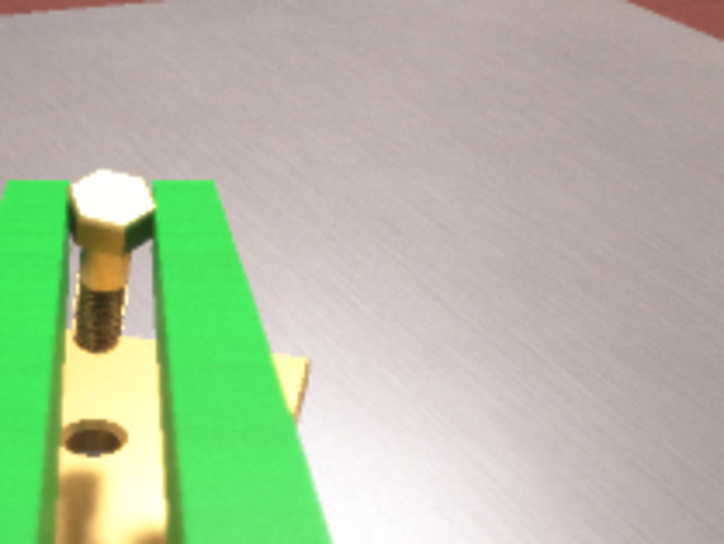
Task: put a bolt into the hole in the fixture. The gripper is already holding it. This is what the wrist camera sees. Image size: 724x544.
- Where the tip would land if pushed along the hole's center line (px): [96, 427]
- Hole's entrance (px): [93, 437]

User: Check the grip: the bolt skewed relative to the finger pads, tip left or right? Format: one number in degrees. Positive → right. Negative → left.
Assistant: -5
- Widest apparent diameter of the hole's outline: 55 px
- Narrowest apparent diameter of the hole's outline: 30 px
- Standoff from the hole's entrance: 13 mm
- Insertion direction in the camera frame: [0.00, 0.92, 0.38]

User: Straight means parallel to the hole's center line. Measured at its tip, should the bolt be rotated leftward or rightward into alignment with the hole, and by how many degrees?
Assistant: Rightward, 5°

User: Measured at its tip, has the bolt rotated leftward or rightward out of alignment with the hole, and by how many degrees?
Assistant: Leftward, 5°

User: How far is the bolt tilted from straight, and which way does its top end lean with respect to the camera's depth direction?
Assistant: 17 degrees, top end toward the camera
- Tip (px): [96, 338]
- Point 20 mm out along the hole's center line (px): [92, 293]
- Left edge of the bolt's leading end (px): [72, 336]
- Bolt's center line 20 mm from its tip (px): [110, 212]
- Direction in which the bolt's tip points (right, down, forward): [-0.09, 0.77, 0.63]
